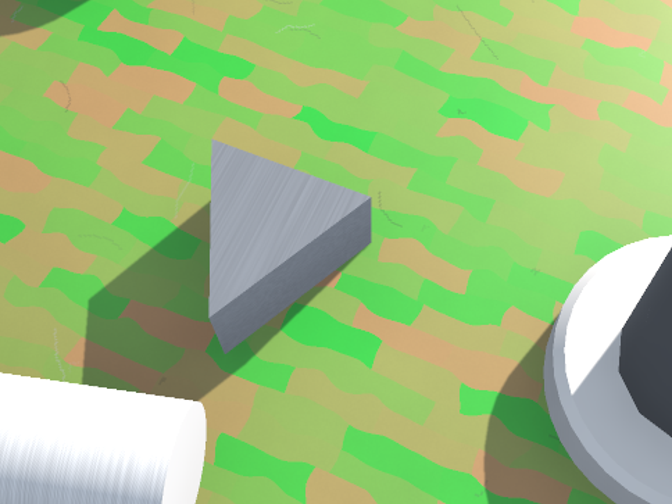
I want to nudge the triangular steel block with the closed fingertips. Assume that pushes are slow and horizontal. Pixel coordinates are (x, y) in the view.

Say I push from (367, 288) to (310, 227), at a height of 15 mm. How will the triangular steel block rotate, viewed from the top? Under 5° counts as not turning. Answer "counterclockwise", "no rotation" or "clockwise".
counterclockwise
